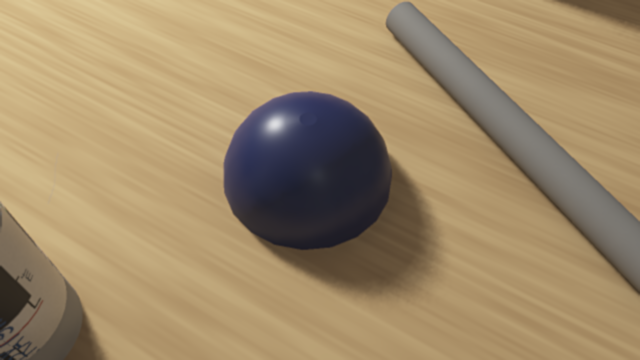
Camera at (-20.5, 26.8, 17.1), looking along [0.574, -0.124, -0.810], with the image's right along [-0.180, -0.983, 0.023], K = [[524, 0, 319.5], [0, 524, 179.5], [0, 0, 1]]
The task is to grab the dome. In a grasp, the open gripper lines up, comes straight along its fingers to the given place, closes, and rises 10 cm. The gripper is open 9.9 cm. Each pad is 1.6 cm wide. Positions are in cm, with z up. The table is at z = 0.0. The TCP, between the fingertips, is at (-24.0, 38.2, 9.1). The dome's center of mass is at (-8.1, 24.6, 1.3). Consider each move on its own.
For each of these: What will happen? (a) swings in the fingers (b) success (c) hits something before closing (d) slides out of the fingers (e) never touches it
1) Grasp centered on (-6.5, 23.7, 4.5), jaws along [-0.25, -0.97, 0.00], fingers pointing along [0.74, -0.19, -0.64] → e
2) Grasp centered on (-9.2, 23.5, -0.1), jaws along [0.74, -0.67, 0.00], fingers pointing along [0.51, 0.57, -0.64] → c
